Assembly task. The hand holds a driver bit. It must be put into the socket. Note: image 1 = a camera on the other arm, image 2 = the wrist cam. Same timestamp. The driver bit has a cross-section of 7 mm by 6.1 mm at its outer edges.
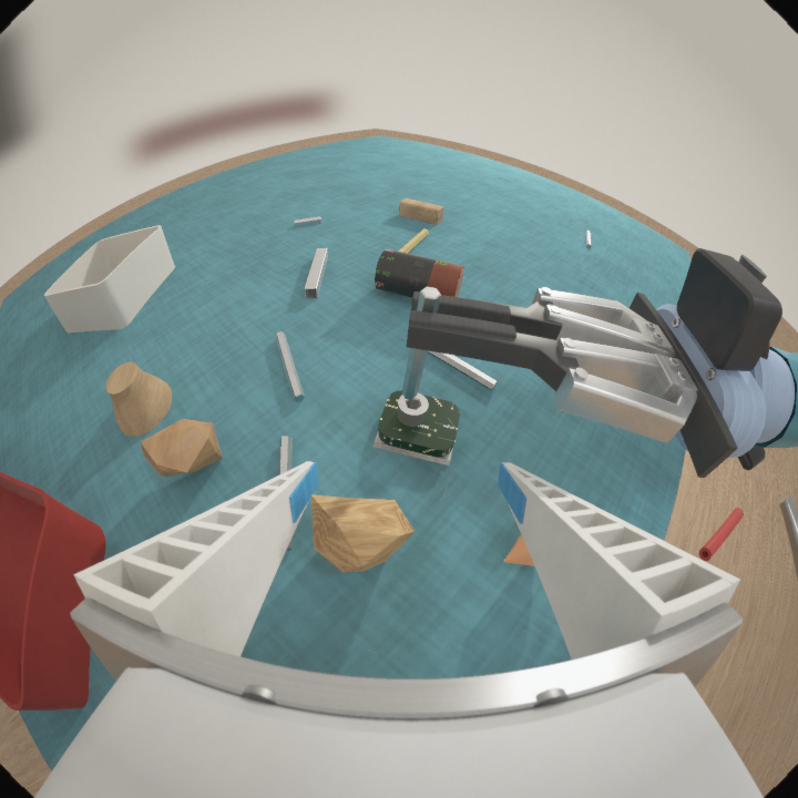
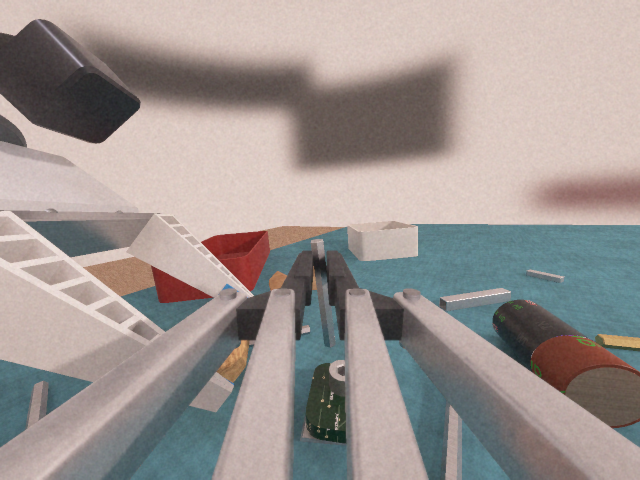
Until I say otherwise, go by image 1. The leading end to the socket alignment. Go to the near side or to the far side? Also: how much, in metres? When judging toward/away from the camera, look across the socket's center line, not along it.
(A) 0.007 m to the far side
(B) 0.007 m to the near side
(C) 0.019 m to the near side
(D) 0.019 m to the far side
A
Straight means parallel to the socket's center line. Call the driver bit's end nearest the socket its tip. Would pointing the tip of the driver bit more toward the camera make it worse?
No
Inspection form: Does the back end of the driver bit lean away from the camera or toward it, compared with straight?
The back end leans 7° toward the camera.
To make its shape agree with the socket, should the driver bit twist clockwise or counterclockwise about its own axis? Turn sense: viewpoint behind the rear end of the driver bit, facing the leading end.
clockwise
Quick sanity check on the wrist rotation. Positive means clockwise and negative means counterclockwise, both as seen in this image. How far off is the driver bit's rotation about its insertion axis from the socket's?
-8°
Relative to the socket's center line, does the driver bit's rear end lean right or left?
right
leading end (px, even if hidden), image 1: (409, 394)
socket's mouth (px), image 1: (413, 403)
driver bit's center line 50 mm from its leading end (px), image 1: (426, 312)
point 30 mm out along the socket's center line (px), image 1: (420, 359)
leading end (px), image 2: (330, 343)
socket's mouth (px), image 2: (343, 369)
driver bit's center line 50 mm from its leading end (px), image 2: (319, 257)
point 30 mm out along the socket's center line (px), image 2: (344, 320)
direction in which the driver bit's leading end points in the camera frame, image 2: [0.12, 0.96, 0.24]
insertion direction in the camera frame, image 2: [0.00, 0.98, 0.20]
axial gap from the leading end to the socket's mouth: 0.014 m
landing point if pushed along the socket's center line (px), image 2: (329, 366)
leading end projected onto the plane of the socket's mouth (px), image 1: (406, 413)
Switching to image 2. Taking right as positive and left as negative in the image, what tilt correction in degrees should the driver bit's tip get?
-7°
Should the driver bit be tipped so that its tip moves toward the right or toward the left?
Its tip should move toward the left.
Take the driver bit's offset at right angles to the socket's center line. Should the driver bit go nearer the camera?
Yes
